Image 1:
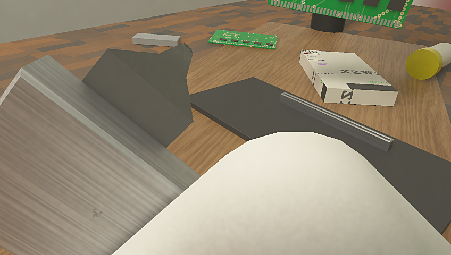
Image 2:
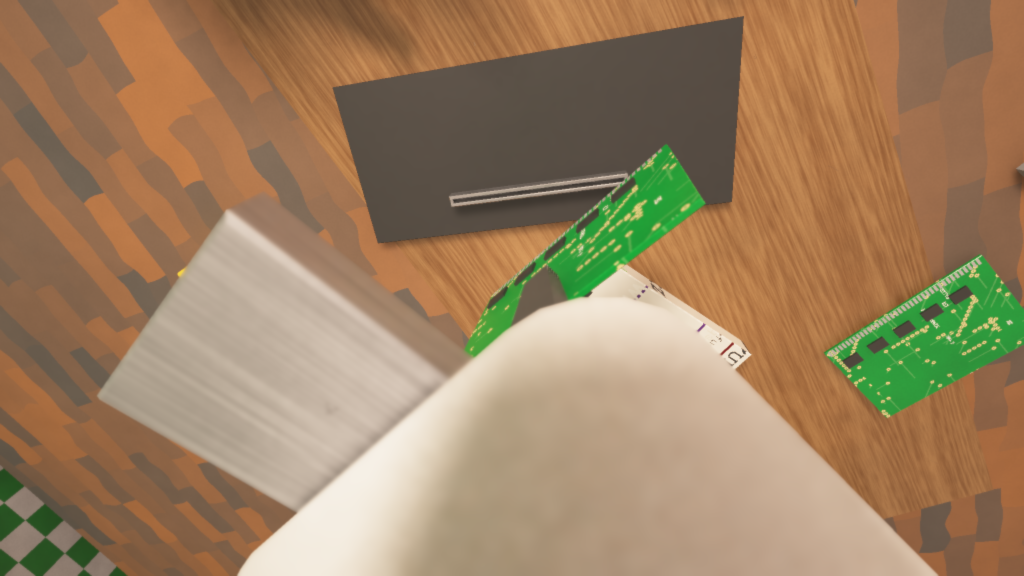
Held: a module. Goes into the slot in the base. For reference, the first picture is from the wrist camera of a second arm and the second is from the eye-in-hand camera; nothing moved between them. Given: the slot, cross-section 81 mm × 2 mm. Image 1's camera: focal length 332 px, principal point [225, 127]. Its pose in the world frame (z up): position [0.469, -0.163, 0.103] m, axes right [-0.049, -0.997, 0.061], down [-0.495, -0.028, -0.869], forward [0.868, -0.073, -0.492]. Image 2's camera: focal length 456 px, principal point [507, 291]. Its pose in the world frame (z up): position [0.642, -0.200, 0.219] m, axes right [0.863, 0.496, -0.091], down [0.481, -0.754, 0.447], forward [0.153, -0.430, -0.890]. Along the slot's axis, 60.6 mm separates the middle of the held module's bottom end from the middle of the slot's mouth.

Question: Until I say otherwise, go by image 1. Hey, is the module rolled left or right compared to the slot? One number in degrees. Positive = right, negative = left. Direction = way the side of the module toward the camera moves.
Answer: 37
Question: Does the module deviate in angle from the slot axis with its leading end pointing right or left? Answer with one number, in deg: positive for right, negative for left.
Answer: -5
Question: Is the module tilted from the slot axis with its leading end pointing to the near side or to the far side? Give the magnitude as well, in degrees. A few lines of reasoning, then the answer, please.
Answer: If it were straight, the module would be seen about 81° from end-on
It's seen about 77° from end-on
Its rear end leans 81 - 77 = 4° to the near side, so its leading end points to the far side
So: far side, 4 deg
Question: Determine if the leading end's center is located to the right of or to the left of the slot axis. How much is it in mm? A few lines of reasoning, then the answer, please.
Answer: Leading end at [332, 16], slot at [331, 113]
Gap along the axis ≈ 60.6 mm
Pushed straight in, it lands at [313, 106]
Its miss has a component of 18.8 px left
Scale that way ≈ 1.52 px/mm
Offset = 18.8 / 1.52 = 12.4 mm
So: left, 12.4 mm
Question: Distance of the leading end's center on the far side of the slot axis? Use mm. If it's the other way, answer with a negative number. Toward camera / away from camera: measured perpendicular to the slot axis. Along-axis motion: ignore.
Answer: 6.8
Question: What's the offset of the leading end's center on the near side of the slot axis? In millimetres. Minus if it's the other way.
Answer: -6.8
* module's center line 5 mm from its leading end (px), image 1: [335, 8]
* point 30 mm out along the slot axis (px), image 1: [341, 71]
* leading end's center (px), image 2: [570, 229]
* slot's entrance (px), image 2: [536, 191]
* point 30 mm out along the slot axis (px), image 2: [533, 209]
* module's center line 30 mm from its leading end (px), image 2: [562, 263]
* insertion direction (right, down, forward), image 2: [0.09, -0.45, 0.89]
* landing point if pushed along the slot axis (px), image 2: [566, 187]
